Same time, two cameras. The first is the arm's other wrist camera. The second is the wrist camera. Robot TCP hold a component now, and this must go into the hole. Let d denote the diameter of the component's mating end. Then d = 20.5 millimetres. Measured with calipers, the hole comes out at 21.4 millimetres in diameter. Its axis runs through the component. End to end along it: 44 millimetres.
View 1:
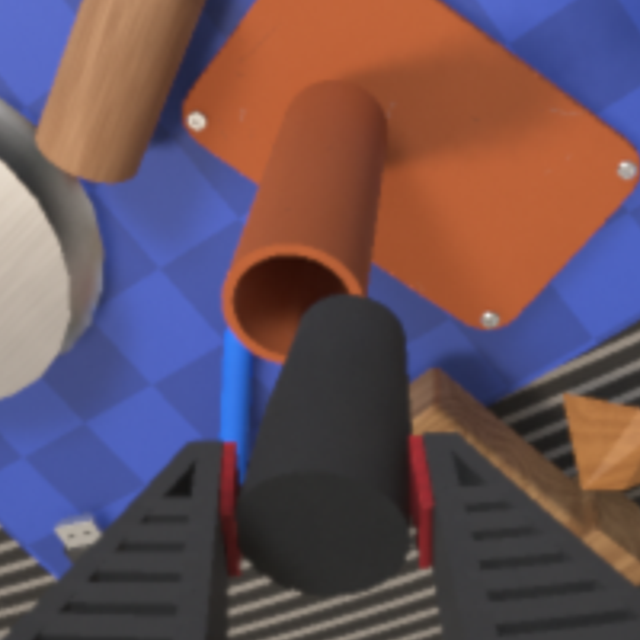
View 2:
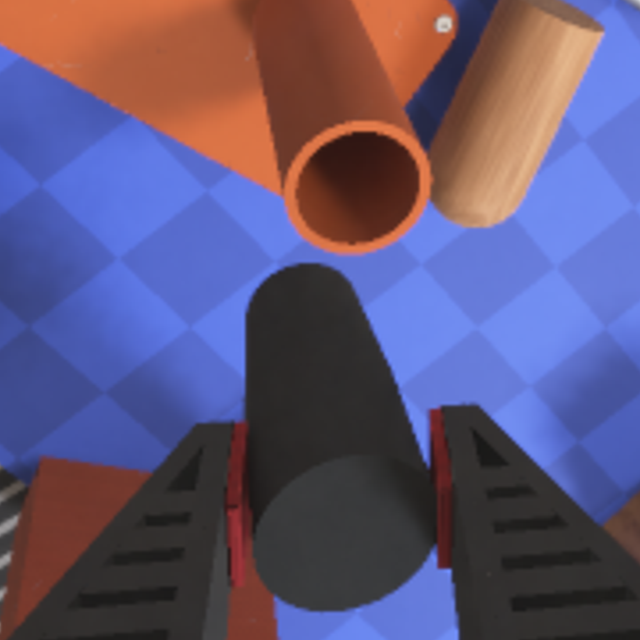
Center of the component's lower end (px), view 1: (351, 340)
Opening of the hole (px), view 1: (292, 307)
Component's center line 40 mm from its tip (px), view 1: (324, 515)
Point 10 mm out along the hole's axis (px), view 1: (285, 338)
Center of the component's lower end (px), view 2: (302, 312)
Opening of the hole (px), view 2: (358, 188)
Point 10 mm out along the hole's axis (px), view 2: (368, 218)
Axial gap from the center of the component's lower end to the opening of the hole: 2.2 cm
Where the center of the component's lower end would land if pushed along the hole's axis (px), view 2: (288, 237)
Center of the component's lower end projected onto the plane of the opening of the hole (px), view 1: (361, 271)
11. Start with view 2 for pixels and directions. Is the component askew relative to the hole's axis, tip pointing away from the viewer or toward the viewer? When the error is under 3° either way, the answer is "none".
none
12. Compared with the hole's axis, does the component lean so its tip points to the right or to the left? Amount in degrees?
Left, 1°
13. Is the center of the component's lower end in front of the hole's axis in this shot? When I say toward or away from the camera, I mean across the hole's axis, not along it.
No
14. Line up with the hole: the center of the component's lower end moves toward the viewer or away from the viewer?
Toward
